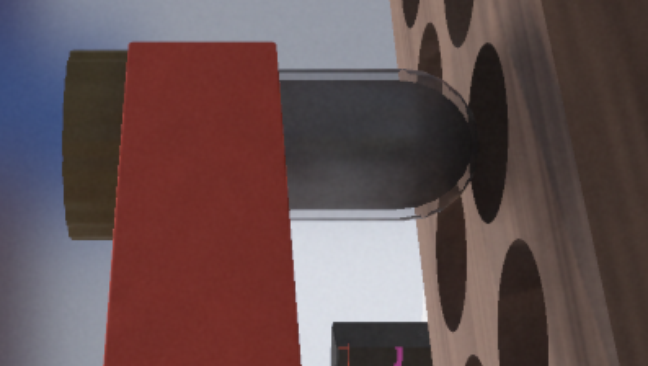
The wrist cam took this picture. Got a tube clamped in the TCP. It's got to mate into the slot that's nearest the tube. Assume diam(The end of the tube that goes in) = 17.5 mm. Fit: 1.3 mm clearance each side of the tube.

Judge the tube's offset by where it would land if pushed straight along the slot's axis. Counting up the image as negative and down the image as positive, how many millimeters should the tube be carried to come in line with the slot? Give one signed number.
-1.3 mm
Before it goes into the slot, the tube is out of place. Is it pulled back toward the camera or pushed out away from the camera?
Pushed out
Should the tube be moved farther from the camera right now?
No
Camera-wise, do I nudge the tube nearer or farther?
nearer
